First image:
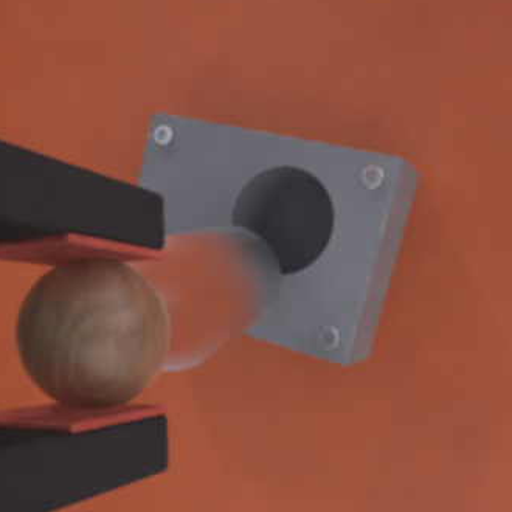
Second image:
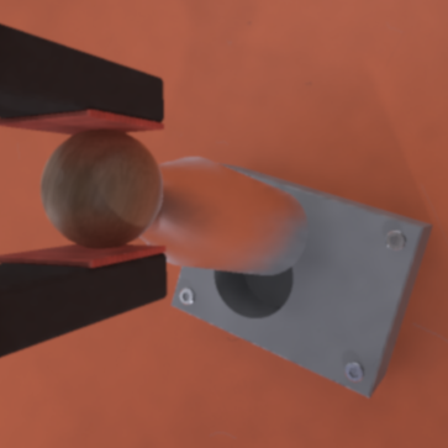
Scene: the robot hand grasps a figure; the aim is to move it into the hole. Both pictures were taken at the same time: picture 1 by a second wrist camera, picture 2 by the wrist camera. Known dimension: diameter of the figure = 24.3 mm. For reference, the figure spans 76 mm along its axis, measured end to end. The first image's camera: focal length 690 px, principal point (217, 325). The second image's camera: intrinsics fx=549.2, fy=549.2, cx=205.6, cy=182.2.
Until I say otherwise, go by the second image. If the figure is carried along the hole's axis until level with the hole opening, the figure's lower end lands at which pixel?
(280, 230)

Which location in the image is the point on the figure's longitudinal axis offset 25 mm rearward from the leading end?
(220, 219)

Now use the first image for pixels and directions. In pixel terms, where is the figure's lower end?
(230, 278)

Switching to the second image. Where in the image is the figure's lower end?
(268, 231)

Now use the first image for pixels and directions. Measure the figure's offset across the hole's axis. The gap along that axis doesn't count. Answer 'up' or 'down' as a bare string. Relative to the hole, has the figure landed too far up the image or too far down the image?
down

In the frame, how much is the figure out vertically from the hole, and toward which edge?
15.3 mm, toward the bottom edge

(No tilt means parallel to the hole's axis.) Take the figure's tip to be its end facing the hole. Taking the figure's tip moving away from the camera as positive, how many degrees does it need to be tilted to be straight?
-7°

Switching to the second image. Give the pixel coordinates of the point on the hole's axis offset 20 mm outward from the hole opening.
(222, 282)

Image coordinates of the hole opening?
(252, 275)

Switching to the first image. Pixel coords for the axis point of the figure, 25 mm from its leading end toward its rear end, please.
(193, 293)

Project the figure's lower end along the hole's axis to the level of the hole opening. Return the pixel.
(247, 279)

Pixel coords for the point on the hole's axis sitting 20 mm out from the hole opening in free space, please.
(249, 211)

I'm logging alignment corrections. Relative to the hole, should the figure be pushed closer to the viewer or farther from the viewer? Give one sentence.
It should be pushed closer to the viewer.

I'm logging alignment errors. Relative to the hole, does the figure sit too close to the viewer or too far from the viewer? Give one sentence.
It sits too far from the viewer.

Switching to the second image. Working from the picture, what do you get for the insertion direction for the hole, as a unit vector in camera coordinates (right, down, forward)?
[0.47, 0.04, 0.88]

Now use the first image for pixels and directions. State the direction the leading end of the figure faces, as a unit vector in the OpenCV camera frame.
[0.32, -0.18, 0.93]

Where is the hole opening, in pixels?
(281, 220)
